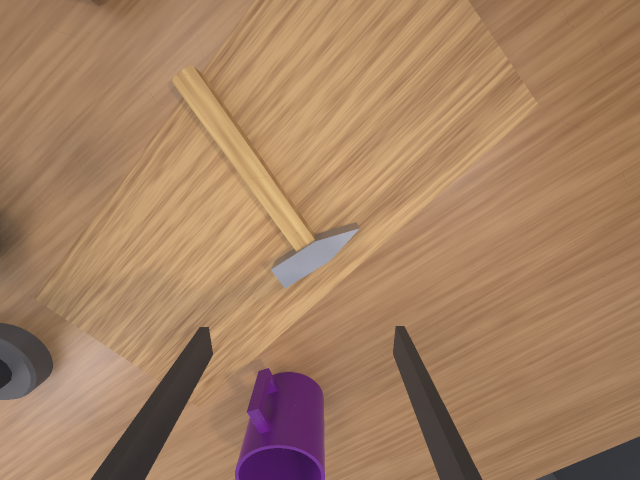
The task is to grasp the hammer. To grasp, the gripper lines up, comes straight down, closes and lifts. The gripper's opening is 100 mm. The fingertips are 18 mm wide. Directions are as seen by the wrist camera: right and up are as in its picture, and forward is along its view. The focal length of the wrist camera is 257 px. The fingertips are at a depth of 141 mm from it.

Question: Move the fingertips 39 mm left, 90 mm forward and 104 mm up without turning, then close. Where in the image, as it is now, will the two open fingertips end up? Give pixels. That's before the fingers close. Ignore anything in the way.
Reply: (210, 185) and (321, 184)

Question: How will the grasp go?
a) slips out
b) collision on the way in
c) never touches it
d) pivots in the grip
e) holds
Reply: e
